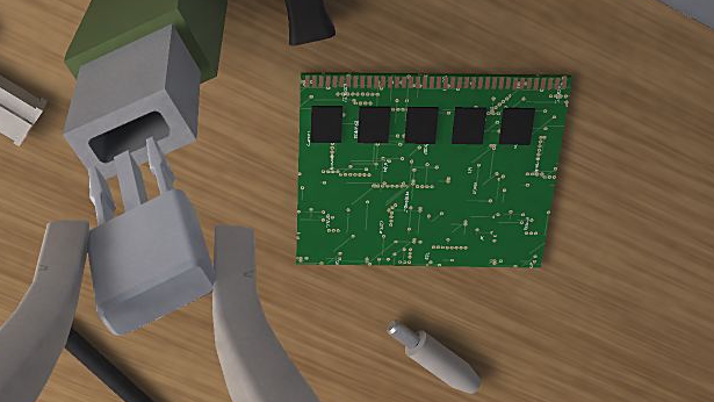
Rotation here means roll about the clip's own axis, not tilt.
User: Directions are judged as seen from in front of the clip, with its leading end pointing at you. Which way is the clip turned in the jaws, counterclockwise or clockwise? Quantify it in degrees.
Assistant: clockwise, 26°
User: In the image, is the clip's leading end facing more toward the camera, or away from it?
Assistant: away
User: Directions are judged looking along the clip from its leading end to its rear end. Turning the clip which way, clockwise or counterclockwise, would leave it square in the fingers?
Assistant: counterclockwise
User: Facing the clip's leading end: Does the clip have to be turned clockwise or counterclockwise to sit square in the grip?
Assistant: counterclockwise
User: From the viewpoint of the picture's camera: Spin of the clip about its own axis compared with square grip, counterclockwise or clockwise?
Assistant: counterclockwise
